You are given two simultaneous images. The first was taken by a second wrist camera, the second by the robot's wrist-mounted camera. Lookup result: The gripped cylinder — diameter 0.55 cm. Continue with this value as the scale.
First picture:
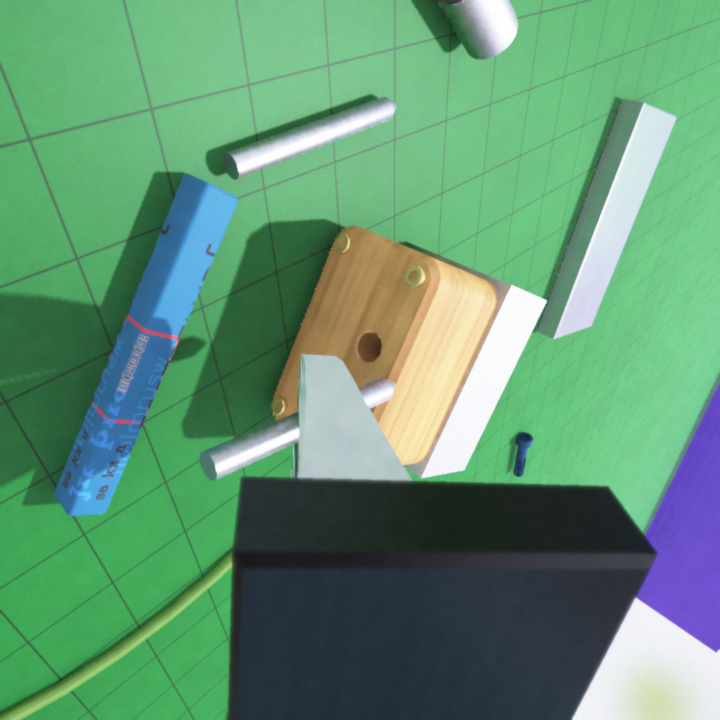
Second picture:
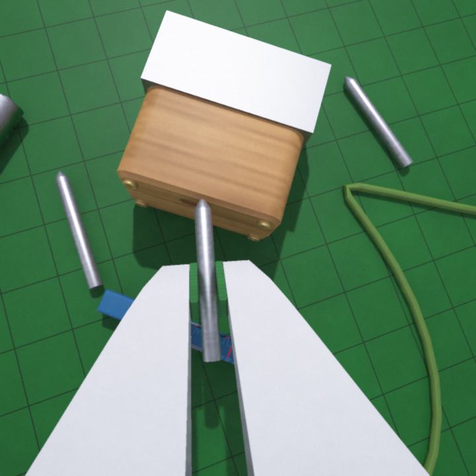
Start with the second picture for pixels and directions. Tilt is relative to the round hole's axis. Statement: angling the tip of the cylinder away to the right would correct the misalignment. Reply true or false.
true

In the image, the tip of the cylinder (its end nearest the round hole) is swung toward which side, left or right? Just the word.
left

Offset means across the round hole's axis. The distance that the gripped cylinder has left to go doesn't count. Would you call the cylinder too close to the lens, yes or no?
Yes

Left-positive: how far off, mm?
-4 mm
